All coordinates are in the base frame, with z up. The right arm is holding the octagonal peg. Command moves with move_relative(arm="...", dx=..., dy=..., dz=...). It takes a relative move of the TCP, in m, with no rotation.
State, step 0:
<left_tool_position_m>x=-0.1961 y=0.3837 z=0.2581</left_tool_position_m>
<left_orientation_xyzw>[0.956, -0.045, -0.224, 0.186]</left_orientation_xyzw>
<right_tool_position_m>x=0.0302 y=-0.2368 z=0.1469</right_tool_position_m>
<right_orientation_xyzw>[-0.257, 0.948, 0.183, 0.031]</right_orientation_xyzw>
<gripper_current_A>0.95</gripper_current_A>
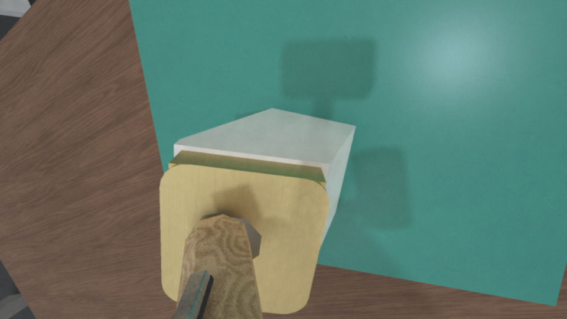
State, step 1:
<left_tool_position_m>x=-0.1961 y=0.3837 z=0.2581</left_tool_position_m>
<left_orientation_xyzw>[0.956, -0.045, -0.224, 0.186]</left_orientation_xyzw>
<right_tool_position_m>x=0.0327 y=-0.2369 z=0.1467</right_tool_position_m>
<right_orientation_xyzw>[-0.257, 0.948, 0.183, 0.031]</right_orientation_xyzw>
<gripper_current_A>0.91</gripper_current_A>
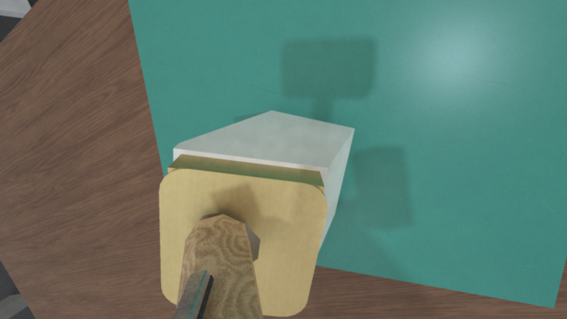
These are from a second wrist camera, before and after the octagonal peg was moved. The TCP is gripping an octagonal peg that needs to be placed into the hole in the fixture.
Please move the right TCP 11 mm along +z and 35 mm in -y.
move_relative(arm="right", dx=0.0000, dy=-0.0350, dz=0.0110)
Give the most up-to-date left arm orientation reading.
[0.956, -0.045, -0.224, 0.186]
